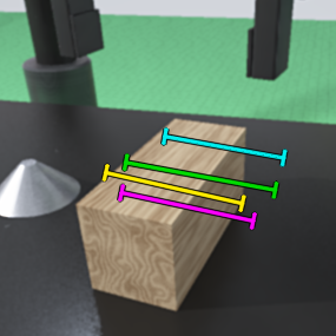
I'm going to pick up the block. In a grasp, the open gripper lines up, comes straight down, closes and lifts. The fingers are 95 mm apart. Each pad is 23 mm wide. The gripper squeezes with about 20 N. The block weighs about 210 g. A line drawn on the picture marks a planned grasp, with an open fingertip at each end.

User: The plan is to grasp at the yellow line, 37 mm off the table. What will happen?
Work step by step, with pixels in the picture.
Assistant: Open fingertips: (105, 172) and (242, 203)
Way in: clear.
The fingers overlap it by 19 mm from their tips.
Width at the pads: 53 mm
Once gripped, the pads press on it head-on.
Weight: about 210 g
Center of mass: (175, 201), 1 mm horizontally from the middle of where it's gripped
The pads can hold that.
Answer: It's held firmly, and lifts cleanly.
